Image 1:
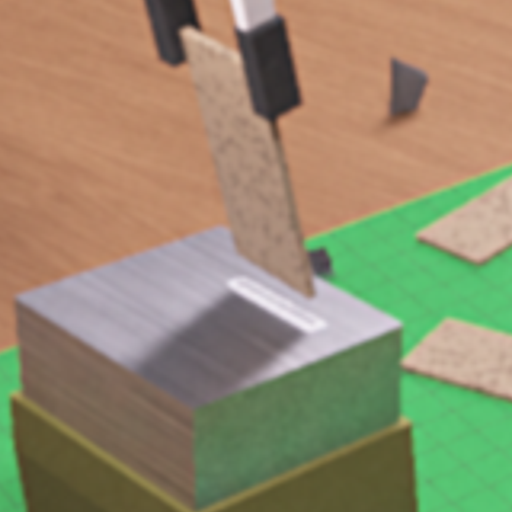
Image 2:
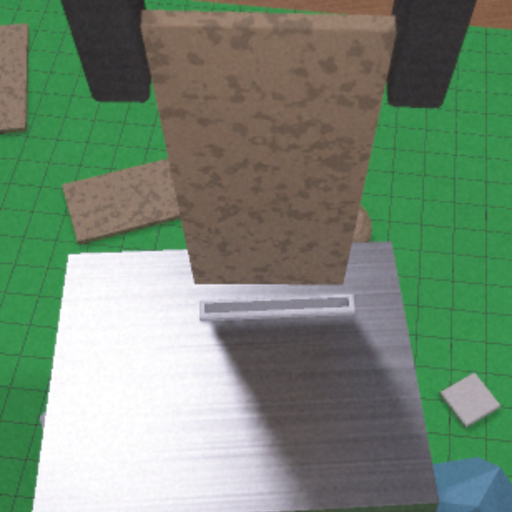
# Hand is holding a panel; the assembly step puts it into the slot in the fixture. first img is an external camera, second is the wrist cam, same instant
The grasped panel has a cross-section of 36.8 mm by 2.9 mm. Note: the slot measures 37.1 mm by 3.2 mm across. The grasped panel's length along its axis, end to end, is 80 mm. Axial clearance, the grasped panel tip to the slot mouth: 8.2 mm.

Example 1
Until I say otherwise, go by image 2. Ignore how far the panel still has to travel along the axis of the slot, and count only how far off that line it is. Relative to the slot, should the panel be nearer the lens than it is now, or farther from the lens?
Nearer
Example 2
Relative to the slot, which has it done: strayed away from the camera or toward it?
away
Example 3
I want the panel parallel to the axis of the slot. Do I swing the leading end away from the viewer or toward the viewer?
toward
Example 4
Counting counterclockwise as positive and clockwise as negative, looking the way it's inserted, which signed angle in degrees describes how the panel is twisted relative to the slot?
-3°
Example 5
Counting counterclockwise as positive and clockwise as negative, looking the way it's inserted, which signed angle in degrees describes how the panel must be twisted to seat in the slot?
3°
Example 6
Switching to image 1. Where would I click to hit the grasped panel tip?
(276, 275)
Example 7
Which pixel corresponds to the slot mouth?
(276, 302)
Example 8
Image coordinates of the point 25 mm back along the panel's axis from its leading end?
(260, 208)
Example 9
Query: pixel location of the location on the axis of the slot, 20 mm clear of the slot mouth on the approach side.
(276, 243)
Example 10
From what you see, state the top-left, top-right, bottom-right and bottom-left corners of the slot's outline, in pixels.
(233, 282), (242, 279), (320, 323), (311, 326)
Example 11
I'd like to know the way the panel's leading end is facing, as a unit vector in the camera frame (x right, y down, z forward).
[0.12, 0.77, 0.62]
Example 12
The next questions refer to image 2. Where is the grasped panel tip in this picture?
(269, 279)
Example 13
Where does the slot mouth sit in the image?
(277, 305)
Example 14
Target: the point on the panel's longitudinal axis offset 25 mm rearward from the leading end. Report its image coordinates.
(269, 225)
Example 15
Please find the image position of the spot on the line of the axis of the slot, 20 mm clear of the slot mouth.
(275, 249)
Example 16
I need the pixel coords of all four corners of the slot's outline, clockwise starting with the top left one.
(204, 303), (348, 297), (349, 306), (204, 313)
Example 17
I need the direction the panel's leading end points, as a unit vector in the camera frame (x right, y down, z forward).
[-0.04, 0.31, 0.95]
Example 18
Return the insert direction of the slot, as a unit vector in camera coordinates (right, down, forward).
[-0.01, 0.54, 0.84]
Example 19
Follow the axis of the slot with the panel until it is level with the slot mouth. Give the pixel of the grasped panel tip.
(269, 301)
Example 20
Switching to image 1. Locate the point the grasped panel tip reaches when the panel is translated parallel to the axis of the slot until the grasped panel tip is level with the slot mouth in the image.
(276, 299)
